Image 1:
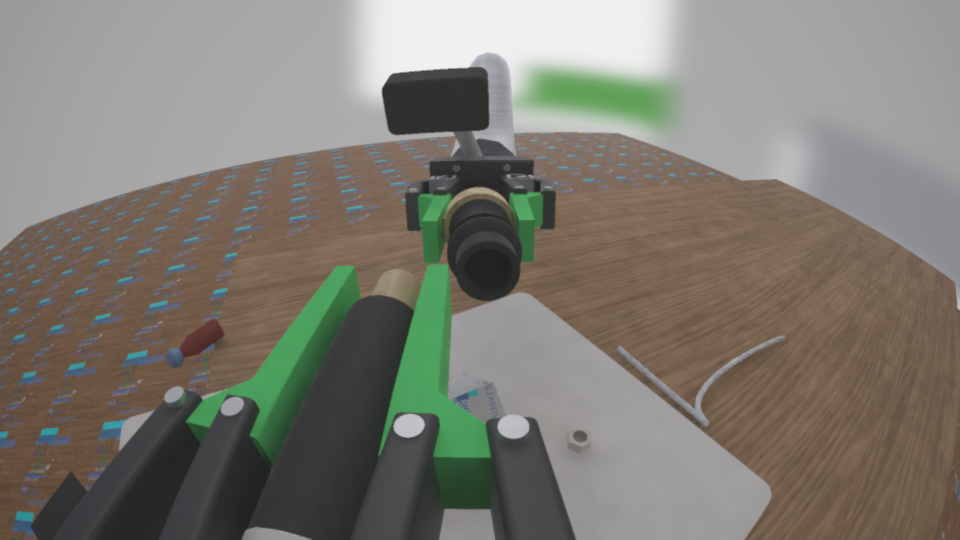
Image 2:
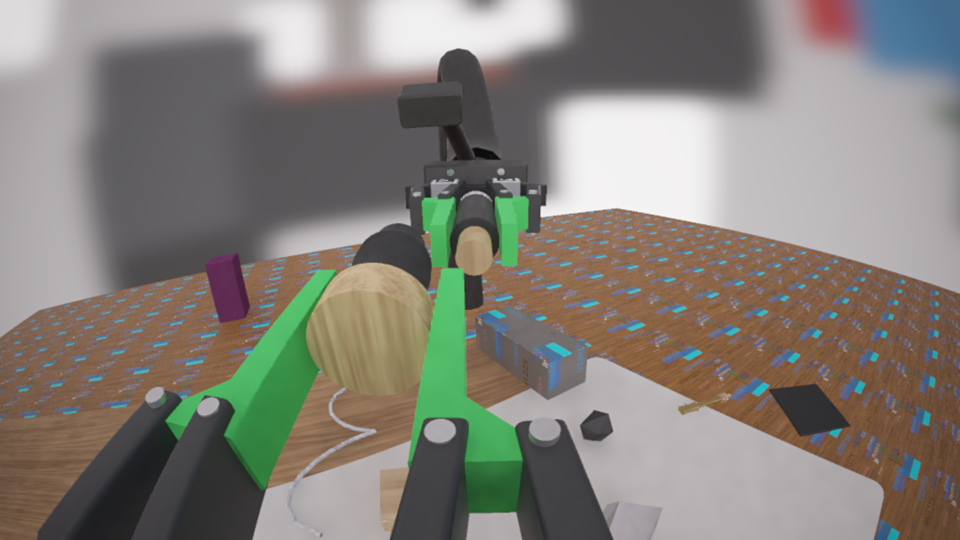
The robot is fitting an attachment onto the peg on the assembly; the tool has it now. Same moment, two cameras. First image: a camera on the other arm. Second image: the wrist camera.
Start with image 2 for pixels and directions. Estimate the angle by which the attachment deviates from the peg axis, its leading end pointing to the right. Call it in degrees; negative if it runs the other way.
-5
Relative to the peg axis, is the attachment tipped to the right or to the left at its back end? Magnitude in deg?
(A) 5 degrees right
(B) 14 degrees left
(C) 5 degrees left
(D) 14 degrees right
A
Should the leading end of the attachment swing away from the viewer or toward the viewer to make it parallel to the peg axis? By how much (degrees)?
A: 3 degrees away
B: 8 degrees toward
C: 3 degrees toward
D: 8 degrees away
A
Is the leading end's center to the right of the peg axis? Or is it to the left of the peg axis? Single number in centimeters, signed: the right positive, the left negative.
-2.75
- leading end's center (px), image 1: [488, 272]
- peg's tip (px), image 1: [399, 288]
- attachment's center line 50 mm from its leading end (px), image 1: [479, 227]
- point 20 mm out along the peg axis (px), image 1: [410, 260]
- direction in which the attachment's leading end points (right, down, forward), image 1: [0.05, 0.38, -0.93]
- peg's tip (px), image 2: [474, 258]
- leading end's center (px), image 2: [399, 247]
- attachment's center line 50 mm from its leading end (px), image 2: [375, 322]
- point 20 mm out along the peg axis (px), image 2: [473, 277]
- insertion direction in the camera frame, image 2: [0.00, -0.35, 0.94]
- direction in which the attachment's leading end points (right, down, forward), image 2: [-0.07, -0.43, 0.90]
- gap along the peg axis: 0.11 cm
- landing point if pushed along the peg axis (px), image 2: [399, 247]
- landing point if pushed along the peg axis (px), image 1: [488, 274]
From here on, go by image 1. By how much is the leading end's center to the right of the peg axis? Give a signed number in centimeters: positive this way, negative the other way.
2.57
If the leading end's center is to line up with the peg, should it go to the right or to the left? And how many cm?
left, 2.57 cm
